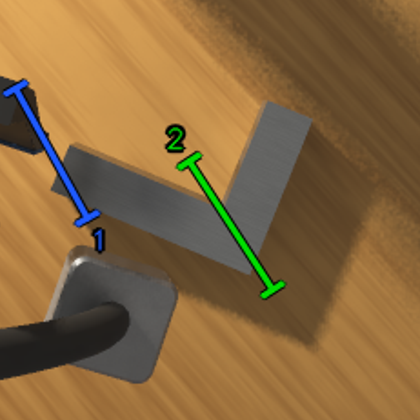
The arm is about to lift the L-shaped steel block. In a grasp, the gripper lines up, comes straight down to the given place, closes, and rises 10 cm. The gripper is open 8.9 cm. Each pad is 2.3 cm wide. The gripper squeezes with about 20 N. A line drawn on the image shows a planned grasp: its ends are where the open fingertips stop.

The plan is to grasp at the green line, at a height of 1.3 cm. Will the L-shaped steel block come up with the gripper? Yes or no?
Yes
